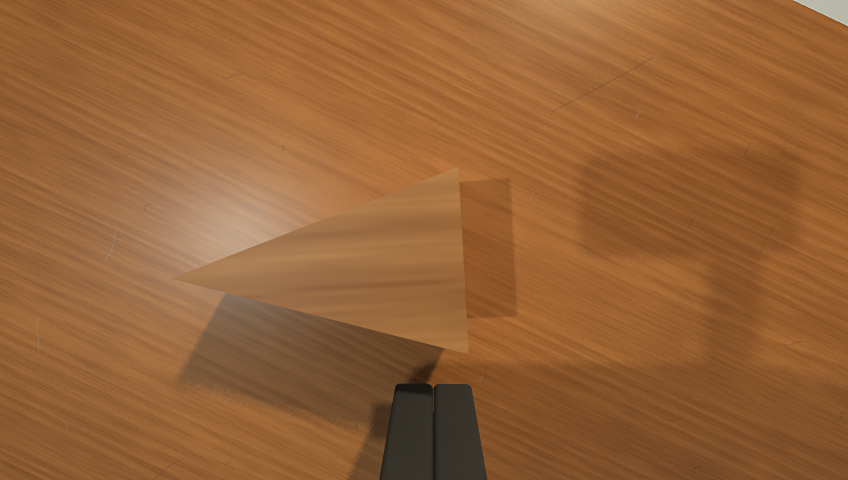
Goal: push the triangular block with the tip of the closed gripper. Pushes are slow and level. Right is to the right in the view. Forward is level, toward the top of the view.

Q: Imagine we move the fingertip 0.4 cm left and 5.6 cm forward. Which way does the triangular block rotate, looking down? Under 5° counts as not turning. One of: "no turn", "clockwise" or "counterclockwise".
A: counterclockwise
